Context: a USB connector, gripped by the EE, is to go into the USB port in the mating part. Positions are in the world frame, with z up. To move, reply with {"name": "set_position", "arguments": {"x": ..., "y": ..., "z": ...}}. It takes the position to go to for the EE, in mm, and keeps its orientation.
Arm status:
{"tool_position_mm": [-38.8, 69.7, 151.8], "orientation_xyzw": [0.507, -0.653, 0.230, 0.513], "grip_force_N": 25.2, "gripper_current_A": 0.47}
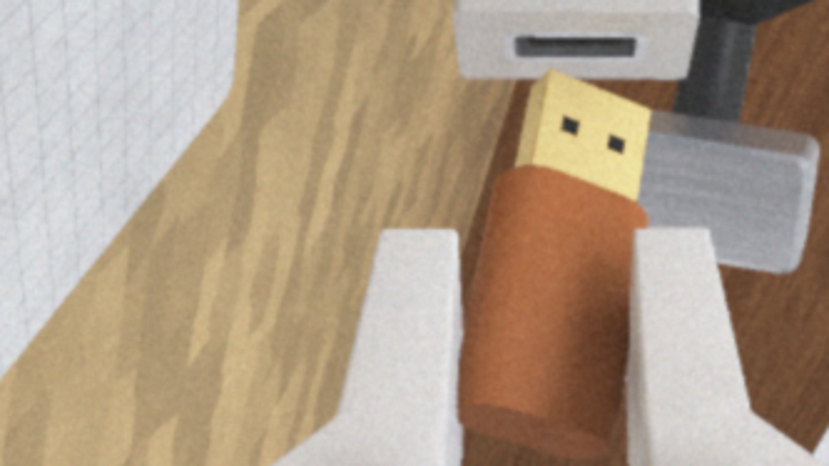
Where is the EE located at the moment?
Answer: [-38.8, 69.7, 151.8]
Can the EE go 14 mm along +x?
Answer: {"name": "set_position", "arguments": {"x": -24.8, "y": 69.7, "z": 151.8}}
